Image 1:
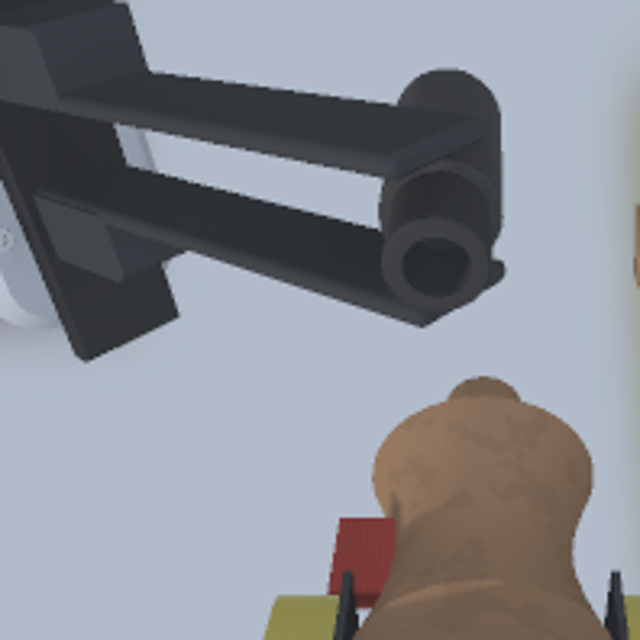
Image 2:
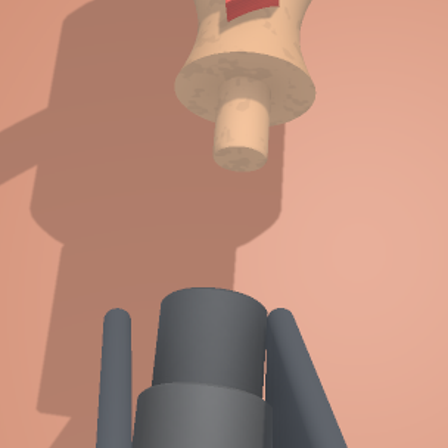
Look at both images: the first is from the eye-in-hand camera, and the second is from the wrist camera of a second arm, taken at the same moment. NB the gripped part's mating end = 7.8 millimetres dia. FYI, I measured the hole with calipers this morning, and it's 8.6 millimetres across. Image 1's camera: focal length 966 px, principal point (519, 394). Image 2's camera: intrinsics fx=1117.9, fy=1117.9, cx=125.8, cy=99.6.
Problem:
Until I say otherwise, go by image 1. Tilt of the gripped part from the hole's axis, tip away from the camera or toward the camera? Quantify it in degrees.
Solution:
Away, 0.6°

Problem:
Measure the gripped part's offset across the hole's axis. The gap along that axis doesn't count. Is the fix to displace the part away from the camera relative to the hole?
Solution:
No

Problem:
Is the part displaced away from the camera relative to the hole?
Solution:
Yes

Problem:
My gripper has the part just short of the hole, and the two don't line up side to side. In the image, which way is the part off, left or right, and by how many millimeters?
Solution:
Right, 5.9 mm

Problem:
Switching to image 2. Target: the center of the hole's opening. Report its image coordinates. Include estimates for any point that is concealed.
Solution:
(214, 307)

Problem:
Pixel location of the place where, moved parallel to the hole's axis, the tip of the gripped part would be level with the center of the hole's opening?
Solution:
(226, 324)

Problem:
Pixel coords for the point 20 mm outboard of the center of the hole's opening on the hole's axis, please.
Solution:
(226, 168)

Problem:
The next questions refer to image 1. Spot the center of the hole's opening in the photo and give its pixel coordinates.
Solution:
(436, 267)

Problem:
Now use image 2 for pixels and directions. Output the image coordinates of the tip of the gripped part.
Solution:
(239, 159)

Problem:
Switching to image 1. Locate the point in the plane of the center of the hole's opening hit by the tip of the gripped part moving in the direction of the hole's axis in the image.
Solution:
(484, 276)

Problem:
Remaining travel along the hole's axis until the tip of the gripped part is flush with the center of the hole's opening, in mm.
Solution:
24.7 mm

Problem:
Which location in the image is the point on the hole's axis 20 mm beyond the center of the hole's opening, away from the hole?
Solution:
(429, 368)

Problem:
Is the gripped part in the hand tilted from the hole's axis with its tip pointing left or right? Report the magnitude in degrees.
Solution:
0.0°

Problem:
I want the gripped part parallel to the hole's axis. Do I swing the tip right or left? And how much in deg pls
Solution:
0.0°

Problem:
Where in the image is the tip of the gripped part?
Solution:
(483, 404)

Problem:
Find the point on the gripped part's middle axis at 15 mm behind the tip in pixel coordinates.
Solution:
(483, 509)

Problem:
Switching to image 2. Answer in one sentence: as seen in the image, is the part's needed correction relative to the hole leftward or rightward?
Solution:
Its needed correction is leftward.

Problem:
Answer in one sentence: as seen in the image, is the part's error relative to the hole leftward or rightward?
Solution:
Its error is rightward.
